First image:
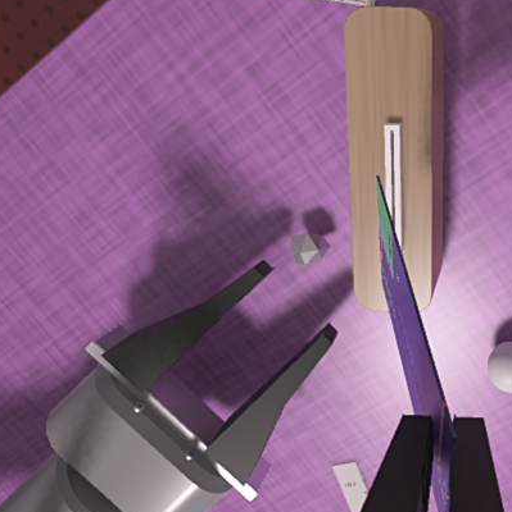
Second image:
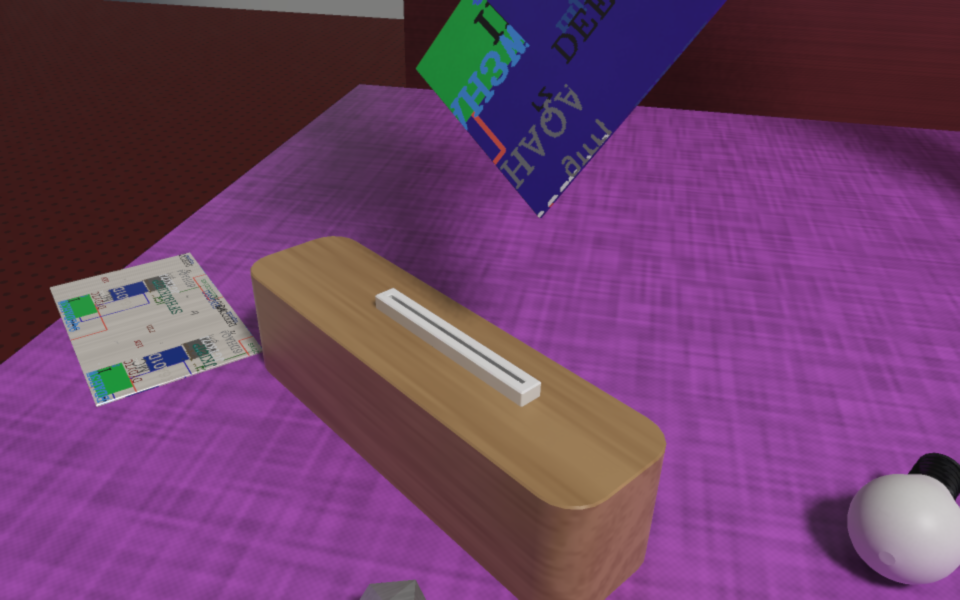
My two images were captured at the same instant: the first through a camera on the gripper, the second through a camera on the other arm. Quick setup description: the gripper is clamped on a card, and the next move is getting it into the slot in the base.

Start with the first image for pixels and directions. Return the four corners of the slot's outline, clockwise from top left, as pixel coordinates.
(390, 133), (393, 133), (395, 245), (392, 245)

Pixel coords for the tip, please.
(380, 233)

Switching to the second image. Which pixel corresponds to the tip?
(474, 139)

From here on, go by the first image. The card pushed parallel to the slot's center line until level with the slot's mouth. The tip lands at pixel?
(409, 191)

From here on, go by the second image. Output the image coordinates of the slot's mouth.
(451, 334)

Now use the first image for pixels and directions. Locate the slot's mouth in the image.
(393, 190)

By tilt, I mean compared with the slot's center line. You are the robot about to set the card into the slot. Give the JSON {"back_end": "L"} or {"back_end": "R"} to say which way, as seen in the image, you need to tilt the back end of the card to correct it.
{"back_end": "L"}

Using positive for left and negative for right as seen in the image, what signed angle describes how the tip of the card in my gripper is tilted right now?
23°

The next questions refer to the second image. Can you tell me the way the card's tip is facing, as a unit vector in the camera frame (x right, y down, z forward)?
[-0.58, 0.68, 0.45]

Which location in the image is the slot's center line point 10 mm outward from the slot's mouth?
(451, 302)

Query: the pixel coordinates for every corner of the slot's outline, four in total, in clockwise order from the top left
(390, 296), (393, 295), (522, 378), (519, 381)

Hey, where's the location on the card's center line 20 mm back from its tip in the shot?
(525, 71)

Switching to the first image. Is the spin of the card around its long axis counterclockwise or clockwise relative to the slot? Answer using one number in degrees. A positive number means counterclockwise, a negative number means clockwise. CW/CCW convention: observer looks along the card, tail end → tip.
0

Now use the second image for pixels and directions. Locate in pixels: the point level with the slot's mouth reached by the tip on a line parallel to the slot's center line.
(471, 324)

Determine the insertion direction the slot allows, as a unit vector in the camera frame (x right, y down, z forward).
[-0.02, 0.86, 0.51]

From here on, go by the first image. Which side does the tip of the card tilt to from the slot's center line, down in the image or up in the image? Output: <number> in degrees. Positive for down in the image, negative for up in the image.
-25

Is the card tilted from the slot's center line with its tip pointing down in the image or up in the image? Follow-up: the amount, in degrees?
25° up
